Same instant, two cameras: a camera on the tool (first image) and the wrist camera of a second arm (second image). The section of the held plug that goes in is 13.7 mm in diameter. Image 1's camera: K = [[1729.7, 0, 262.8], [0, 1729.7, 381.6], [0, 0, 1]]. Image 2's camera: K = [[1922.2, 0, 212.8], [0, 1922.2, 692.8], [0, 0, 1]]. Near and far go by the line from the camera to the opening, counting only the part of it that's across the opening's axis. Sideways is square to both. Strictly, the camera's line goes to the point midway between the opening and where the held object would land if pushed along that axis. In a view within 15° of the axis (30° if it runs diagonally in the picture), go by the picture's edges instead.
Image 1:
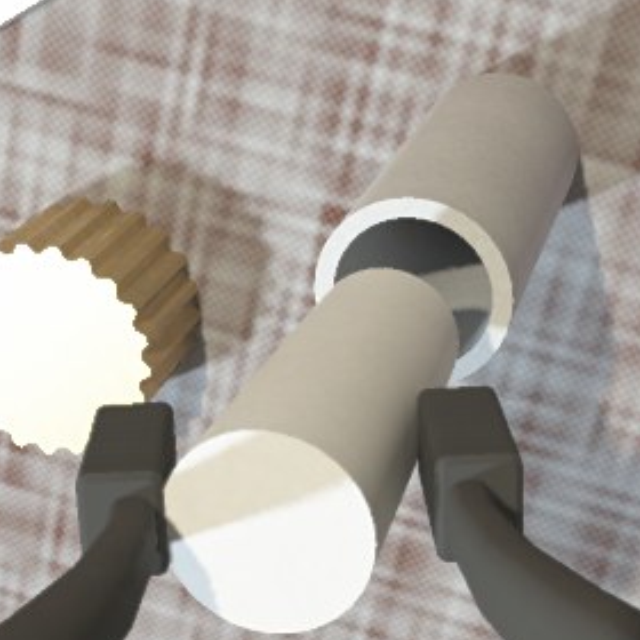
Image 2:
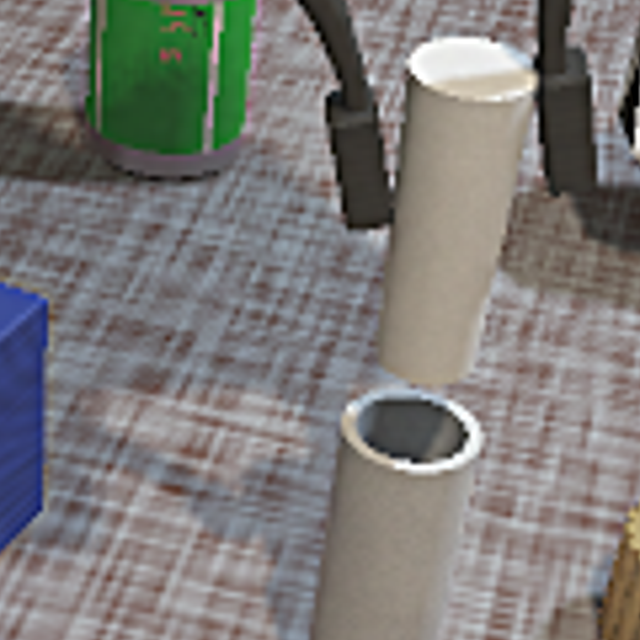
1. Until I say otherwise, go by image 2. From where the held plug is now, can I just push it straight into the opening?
No. Swing the held plug's tail end 2° away from the viewer, pivoting on its tip. Then slide it straight in.

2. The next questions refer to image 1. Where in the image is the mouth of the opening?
[412, 295]

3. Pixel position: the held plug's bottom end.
[385, 339]

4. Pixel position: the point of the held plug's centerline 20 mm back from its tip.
[330, 428]

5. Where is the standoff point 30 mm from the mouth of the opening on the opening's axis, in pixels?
[330, 430]

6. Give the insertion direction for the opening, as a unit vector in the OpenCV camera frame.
[0.28, -0.38, 0.88]

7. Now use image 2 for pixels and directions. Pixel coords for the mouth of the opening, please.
[411, 429]

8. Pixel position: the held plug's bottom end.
[425, 355]

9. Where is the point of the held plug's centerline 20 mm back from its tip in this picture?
[449, 213]

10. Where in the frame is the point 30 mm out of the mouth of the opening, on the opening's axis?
[449, 219]

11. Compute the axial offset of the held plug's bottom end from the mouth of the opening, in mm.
11.2 mm

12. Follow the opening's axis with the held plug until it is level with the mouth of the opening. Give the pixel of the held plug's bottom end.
[411, 429]

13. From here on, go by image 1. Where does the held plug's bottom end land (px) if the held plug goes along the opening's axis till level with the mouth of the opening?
[412, 294]
